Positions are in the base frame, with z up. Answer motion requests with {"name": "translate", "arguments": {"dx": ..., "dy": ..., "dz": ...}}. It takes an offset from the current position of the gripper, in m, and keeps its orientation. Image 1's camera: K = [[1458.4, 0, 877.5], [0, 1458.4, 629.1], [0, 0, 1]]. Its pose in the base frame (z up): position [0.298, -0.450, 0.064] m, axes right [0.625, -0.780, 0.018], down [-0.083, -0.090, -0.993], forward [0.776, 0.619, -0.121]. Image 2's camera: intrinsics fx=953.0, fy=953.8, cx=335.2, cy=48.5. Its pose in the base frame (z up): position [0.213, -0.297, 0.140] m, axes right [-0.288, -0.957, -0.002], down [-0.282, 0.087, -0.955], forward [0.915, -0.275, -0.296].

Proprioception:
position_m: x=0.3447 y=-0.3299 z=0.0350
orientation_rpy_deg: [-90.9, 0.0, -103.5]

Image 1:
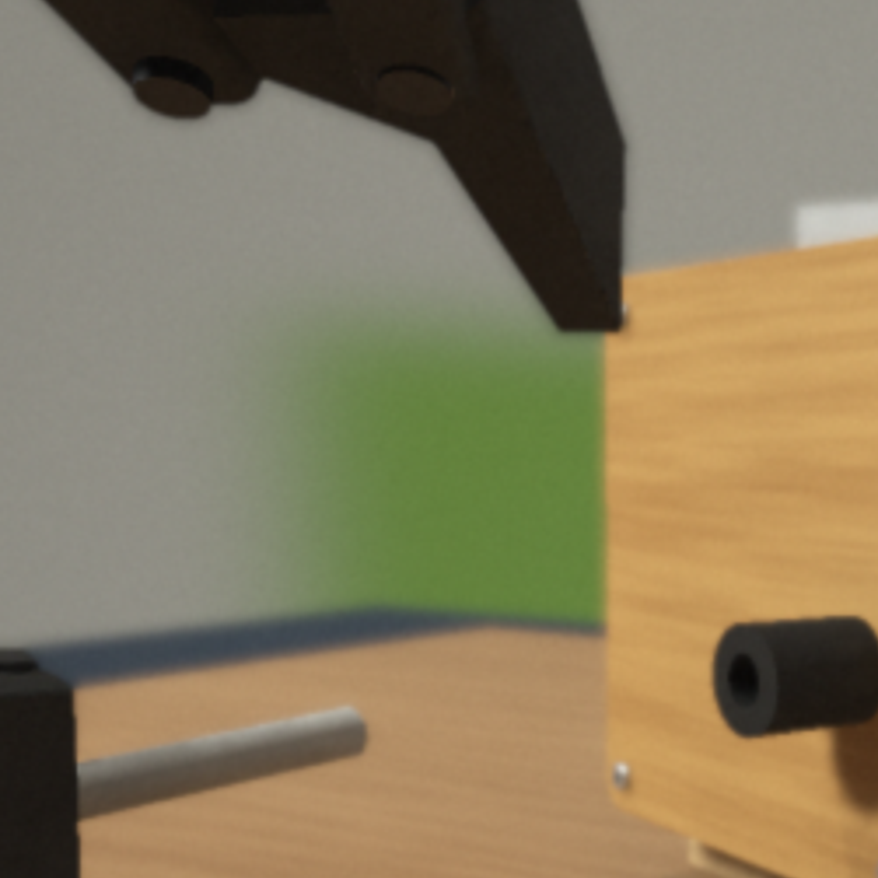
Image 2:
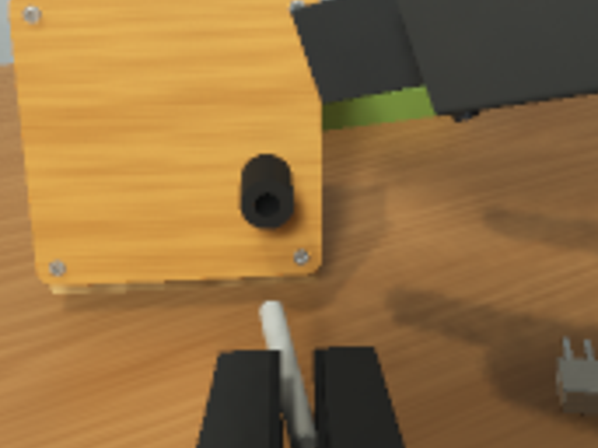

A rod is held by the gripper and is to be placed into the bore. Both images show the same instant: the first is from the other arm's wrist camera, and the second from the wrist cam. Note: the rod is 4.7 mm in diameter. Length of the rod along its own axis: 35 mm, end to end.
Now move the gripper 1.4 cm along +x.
{"name": "translate", "arguments": {"dx": 0.0140, "dy": 0.0000, "dz": 0.0000}}
